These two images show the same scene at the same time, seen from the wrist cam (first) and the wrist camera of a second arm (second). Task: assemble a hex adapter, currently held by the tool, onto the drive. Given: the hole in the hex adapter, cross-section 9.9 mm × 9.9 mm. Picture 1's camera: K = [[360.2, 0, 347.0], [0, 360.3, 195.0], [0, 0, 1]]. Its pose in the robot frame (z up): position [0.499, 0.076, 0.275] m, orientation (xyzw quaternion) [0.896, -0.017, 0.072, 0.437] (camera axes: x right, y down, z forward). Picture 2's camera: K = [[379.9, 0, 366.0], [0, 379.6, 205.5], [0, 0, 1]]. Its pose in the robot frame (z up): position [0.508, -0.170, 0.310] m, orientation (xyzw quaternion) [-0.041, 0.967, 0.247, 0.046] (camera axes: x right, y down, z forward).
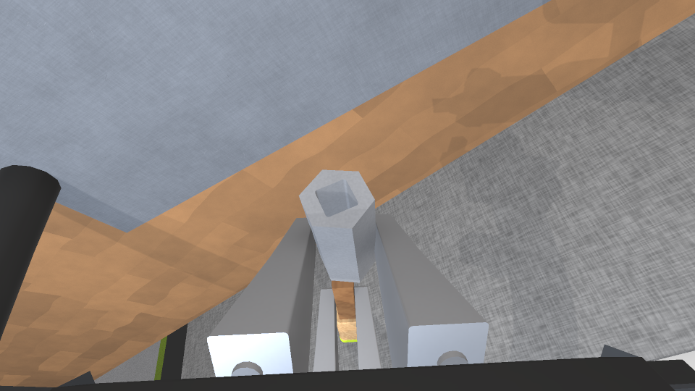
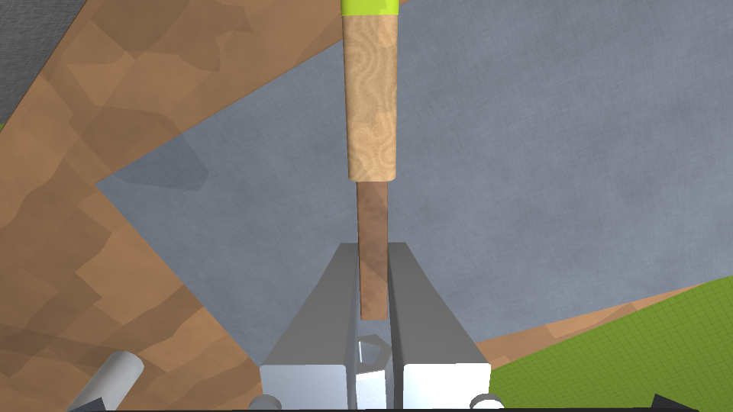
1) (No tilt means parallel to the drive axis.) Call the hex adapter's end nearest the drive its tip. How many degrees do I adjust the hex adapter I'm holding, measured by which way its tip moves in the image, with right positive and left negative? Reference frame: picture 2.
2°
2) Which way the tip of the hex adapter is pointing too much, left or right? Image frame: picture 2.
It points too much to the left.
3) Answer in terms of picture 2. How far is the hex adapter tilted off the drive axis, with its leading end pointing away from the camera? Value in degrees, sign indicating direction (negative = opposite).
1
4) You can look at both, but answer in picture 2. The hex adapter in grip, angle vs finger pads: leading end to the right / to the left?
Left
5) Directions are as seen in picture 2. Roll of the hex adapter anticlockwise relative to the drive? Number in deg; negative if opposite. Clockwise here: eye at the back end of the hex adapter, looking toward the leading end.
21
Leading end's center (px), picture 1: [348, 258]
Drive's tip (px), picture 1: [342, 277]
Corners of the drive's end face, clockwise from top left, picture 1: [331, 267], [352, 266], [353, 287], [331, 288]
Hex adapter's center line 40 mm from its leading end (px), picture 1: [338, 206]
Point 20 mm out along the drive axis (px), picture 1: [339, 259]
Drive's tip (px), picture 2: [373, 311]
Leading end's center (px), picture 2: [365, 352]
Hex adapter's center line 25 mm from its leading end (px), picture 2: [369, 399]
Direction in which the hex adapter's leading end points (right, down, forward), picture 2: [-0.06, -0.92, -0.39]
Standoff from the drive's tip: 20 mm
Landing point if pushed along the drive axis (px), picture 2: [364, 310]
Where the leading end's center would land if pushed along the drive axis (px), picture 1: [350, 276]
